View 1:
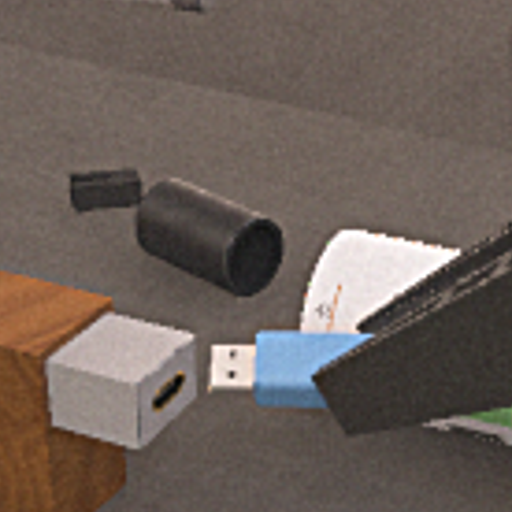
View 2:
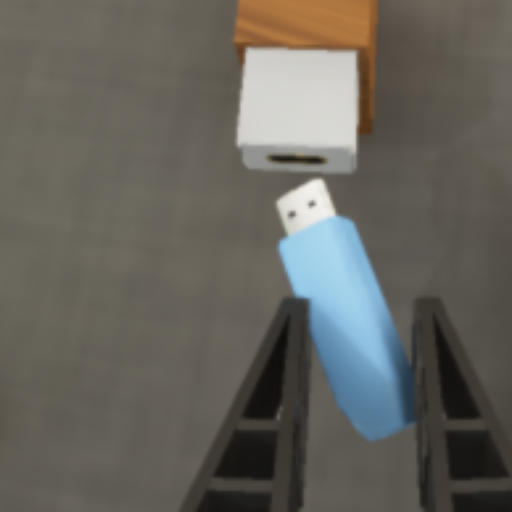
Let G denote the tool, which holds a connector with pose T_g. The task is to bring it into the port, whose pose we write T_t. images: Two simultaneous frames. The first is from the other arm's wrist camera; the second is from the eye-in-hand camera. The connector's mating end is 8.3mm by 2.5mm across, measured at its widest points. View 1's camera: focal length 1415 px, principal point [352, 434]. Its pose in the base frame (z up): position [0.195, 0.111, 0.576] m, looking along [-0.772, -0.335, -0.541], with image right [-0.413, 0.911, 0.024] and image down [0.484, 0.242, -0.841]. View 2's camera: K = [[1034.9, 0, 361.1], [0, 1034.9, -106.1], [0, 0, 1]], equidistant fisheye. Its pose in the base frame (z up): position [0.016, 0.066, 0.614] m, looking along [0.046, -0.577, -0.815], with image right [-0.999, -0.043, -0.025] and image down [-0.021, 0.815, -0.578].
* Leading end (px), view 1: [211, 368]
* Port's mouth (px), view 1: [168, 391]
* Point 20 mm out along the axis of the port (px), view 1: [282, 422]
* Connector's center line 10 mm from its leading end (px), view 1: [276, 369]
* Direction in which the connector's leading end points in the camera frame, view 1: [-1.00, -0.02, 0.02]
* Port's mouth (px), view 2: [297, 159]
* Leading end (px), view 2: [298, 190]
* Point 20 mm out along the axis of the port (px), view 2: [288, 282]
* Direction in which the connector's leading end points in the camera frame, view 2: [-0.35, -0.75, 0.56]
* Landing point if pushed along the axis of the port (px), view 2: [302, 146]
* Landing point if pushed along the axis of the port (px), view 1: [171, 357]
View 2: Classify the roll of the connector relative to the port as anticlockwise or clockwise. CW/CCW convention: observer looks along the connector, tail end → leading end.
Anticlockwise
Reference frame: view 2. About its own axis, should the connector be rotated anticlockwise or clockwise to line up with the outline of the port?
Clockwise
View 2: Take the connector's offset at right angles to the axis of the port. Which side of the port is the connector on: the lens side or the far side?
the lens side
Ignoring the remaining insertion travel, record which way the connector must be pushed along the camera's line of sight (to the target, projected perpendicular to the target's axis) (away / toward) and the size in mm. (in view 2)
Away, 5.6 mm
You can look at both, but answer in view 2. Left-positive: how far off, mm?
-0.6 mm
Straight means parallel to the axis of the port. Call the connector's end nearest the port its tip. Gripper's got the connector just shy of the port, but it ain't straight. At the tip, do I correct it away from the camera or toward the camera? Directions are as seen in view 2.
Toward
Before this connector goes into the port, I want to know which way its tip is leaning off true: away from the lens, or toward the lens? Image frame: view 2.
Away from the lens
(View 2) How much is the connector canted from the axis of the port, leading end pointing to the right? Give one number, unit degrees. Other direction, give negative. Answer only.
-23
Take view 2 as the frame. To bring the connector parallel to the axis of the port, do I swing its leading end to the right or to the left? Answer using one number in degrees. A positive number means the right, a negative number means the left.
23
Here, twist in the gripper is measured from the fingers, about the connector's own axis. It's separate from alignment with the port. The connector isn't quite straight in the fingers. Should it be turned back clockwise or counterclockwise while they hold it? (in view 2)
It should be turned back clockwise, 29 degrees.
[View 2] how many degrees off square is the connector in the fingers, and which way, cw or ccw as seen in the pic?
29° ccw
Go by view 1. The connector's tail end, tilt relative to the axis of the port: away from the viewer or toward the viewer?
Away
